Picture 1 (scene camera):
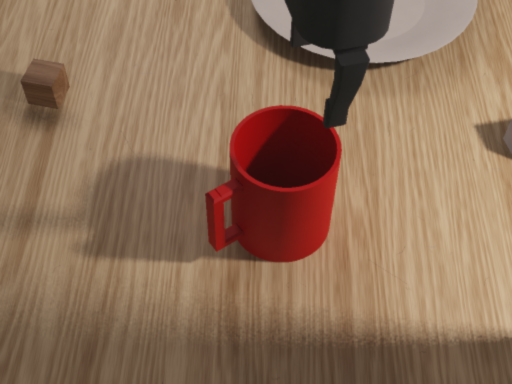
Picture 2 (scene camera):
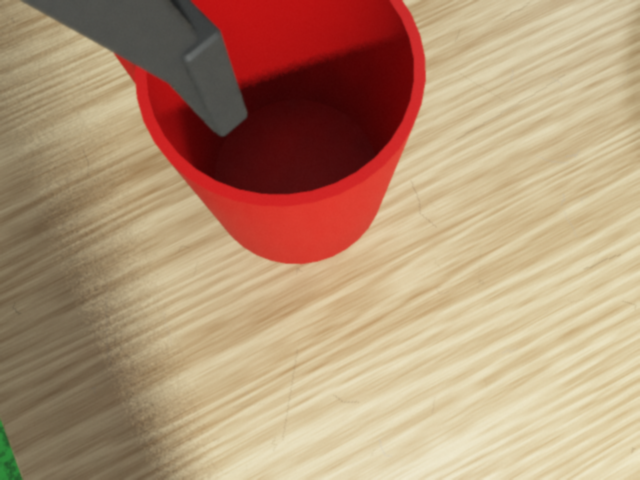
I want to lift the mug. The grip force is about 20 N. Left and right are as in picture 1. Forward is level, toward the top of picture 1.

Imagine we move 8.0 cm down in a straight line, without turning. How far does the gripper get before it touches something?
About 5.7 cm
